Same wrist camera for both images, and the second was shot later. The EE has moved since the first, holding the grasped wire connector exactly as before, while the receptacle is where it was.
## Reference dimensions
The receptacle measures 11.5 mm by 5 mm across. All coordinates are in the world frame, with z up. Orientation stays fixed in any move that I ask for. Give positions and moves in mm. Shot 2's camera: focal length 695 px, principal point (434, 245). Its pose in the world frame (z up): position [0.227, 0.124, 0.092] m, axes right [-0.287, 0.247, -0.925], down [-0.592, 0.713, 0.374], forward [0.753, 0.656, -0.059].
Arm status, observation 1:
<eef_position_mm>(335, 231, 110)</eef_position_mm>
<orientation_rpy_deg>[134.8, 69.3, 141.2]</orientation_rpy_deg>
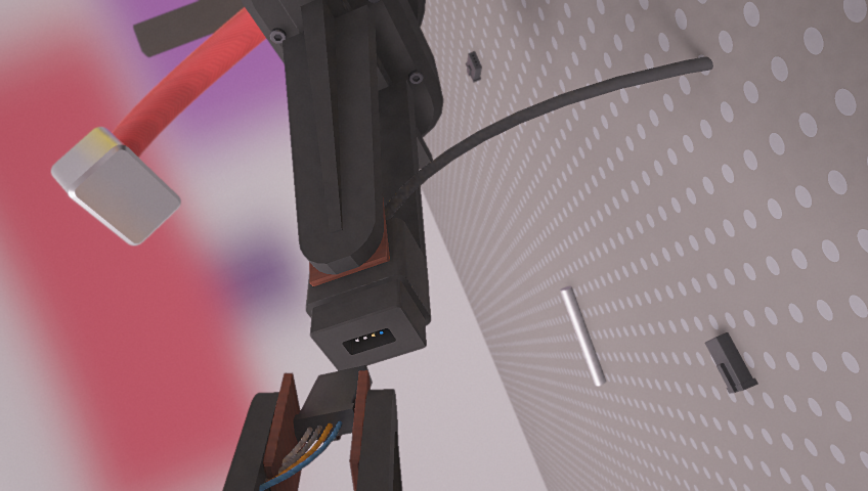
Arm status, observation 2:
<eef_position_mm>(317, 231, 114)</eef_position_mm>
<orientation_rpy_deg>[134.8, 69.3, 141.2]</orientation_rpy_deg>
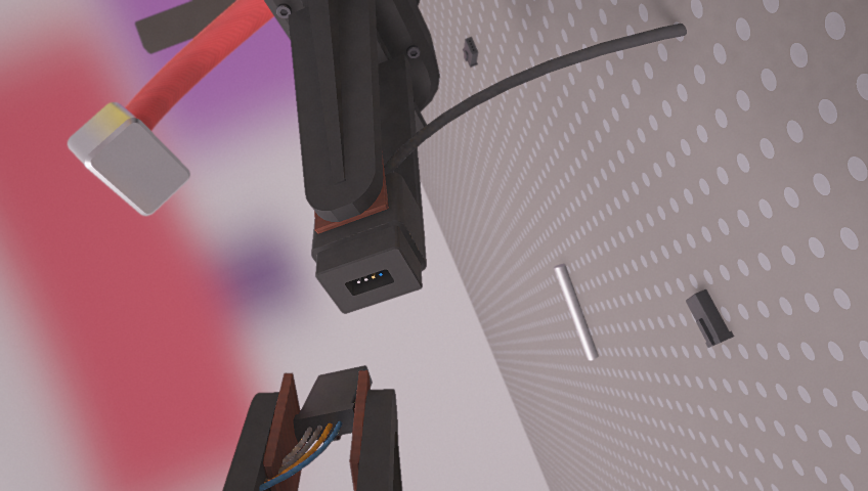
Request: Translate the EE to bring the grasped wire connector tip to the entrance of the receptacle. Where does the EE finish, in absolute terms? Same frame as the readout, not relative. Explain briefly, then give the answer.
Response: Now at (317, 231, 114)
Move by (29, 3, -11)
x: 317 + 29 = 346
y: 231 + 3 = 234
z: 114 - 11 = 103
Final answer: (346, 234, 103)
